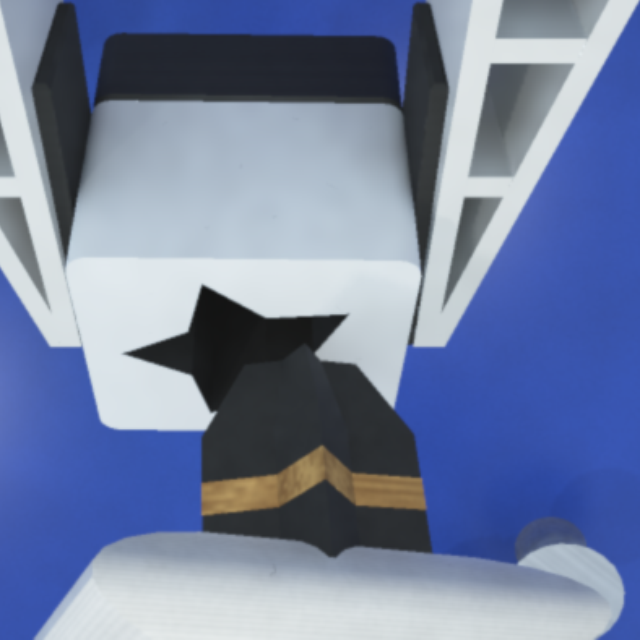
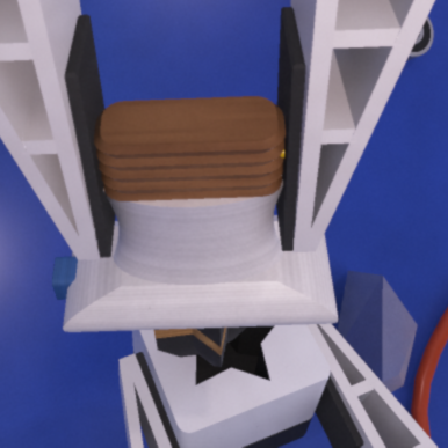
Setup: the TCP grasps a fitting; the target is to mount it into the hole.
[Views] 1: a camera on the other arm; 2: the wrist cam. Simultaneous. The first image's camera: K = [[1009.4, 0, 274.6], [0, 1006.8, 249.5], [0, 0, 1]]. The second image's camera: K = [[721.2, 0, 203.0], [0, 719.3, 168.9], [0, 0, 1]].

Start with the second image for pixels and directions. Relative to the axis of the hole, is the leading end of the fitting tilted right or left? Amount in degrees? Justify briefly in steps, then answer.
Leading end at [204, 340]
50 mm back along its center line: [195, 212]
If it were straight, that would be at [215, 217]
The difference has a component of 20.3 px left
At about 5.29 px/mm, that's 20.3 / 5.29 = 3.8 mm
Its tail end leans asin(3.8 / 50) = 4° that way, so its leading end points right
Final answer: Right, 4°
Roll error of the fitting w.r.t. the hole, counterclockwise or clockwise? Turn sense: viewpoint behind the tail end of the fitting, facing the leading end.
Clockwise
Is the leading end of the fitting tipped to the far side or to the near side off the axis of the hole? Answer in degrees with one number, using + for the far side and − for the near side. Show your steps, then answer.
If it were straight, the fitting would be seen about 27° from end-on
It's seen about 28° from end-on
Its tail end leans 28 - 27 = 1° to the far side, so its leading end points to the near side
Final answer: -1
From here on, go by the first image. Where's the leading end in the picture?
[298, 373]
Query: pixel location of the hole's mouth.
[244, 354]
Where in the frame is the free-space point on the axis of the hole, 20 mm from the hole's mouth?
[241, 507]
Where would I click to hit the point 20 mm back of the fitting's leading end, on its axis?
[312, 533]
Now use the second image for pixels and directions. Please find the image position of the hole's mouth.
[227, 336]
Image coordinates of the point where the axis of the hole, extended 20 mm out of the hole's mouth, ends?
[233, 294]
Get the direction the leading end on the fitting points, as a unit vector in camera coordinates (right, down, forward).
[0.03, 0.66, 0.75]
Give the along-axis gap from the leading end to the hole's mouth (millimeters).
2.7 mm
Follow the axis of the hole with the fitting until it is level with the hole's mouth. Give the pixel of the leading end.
[203, 345]
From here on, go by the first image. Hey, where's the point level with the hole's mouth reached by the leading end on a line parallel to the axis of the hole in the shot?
[298, 354]
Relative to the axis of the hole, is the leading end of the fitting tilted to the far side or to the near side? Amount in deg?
Near side, 3°
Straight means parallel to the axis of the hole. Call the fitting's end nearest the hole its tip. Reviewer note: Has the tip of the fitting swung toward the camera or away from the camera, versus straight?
The tip has swung 3° toward the camera.
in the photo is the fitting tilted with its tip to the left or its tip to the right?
left
